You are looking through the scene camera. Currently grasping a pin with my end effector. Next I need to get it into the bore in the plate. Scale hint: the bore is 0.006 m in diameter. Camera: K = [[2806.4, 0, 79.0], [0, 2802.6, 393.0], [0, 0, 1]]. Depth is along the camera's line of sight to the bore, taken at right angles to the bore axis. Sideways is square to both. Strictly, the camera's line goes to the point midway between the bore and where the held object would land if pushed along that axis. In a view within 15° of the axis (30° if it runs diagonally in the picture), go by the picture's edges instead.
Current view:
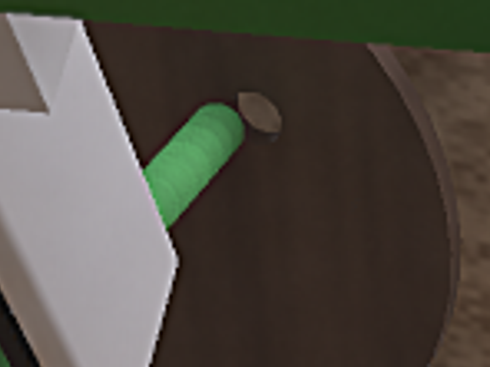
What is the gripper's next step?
Tilt the pin's tail end 14 degrees to the far side, pivoting on its tip. Shift the pin 2.0 mm right and 1.6 mm to the near side. Then slide it straight in.
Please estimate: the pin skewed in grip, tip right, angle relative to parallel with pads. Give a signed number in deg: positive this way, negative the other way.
0
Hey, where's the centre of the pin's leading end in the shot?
(218, 128)
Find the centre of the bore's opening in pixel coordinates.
(254, 118)
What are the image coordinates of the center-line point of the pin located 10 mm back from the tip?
(187, 163)
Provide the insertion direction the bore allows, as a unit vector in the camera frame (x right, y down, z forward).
[0.47, -0.55, 0.69]
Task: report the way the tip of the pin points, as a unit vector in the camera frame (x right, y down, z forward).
[0.34, -0.42, 0.84]
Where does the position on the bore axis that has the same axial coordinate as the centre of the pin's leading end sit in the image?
(242, 132)
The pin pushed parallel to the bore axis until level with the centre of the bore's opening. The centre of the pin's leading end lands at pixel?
(230, 114)
